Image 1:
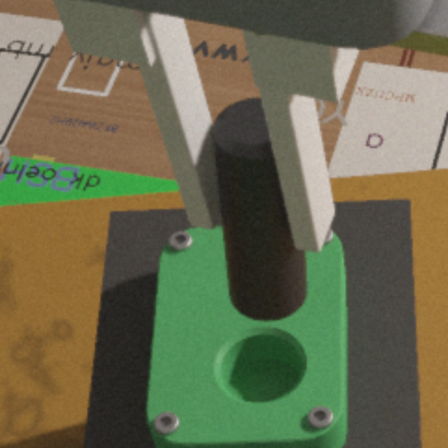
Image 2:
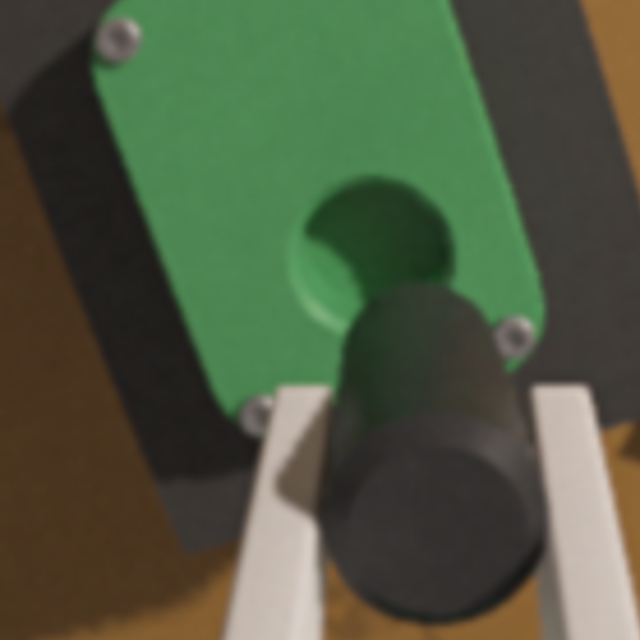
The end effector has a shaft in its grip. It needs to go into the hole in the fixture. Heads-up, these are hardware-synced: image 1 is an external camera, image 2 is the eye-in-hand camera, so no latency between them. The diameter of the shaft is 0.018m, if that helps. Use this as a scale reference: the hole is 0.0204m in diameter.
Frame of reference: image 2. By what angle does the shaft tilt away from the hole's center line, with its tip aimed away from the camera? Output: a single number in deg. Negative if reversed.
4.8
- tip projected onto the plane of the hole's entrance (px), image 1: (283, 378)
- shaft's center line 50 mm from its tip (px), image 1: (257, 141)
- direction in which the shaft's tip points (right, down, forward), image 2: [-0.01, -0.23, 0.97]
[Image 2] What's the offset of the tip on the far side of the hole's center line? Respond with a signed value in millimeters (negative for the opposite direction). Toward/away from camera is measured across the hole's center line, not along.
2
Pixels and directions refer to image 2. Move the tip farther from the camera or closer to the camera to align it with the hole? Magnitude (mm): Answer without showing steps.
closer, 2 mm
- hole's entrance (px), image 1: (260, 364)
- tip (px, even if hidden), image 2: (419, 356)
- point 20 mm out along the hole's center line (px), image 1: (251, 318)
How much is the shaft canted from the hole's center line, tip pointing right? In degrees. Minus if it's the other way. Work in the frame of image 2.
-1.5
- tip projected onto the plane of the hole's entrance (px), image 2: (421, 274)
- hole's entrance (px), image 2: (371, 258)
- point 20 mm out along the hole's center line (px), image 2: (365, 300)
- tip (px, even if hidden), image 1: (268, 296)
